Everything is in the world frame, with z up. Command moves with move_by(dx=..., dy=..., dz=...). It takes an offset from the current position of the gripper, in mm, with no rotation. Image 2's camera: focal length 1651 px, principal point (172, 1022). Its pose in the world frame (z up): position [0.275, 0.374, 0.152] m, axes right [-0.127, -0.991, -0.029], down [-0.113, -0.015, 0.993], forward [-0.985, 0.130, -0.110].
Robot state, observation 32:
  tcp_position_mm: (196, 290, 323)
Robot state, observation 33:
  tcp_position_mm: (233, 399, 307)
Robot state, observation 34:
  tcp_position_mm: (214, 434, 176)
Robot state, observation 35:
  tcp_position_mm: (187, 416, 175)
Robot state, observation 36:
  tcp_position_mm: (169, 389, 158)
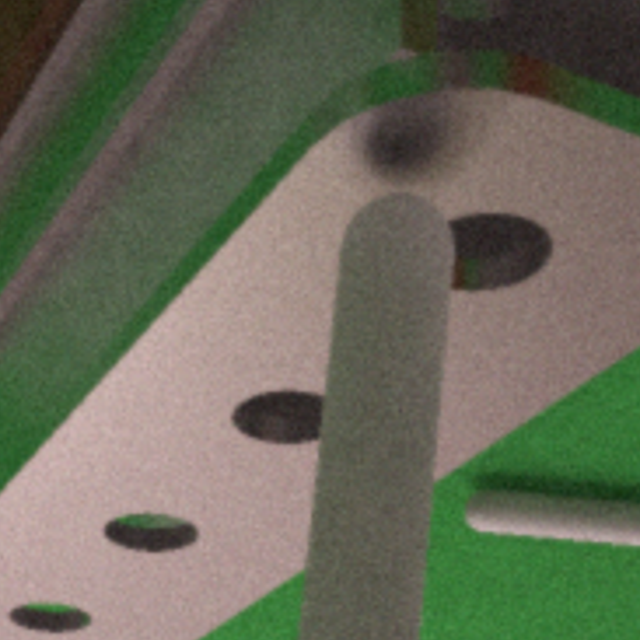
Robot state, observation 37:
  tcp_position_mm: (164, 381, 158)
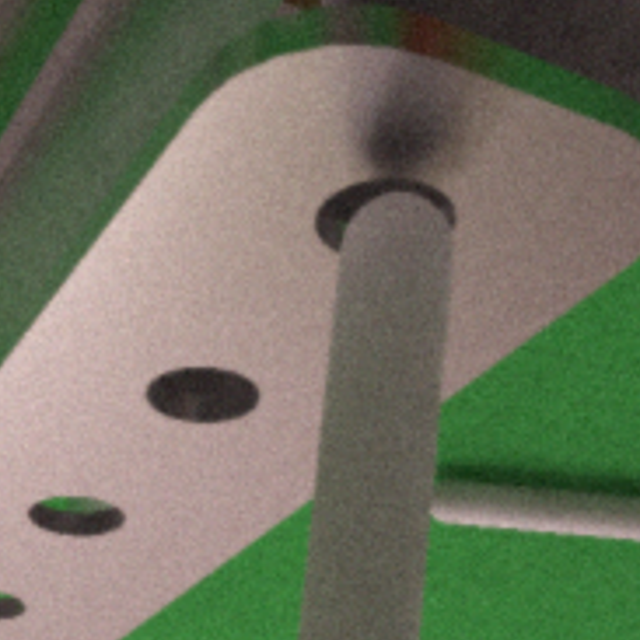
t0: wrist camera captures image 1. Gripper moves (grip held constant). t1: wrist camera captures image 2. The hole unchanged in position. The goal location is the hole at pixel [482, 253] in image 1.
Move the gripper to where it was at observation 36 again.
move_by(dx=5, dy=8, dz=0)
